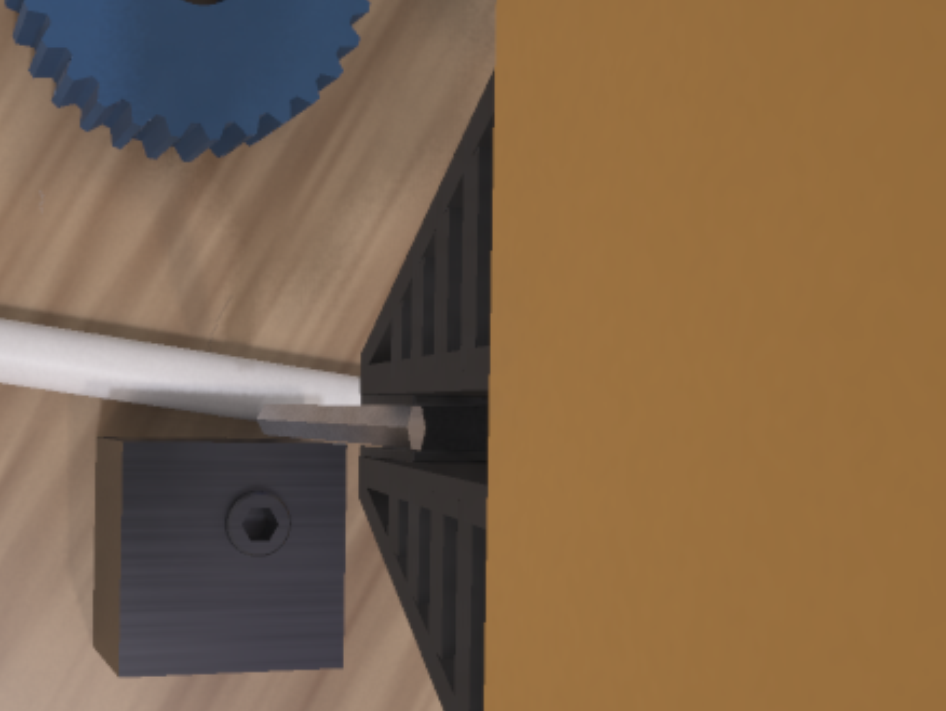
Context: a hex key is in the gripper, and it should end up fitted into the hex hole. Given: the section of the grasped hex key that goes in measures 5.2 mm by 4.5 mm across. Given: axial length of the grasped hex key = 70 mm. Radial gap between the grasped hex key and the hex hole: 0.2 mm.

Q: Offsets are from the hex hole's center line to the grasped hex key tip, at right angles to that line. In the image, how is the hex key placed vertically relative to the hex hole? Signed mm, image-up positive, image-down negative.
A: +15.8 mm
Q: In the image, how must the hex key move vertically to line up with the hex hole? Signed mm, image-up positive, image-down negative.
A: -15.8 mm
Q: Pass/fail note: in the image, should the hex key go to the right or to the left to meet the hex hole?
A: To the left
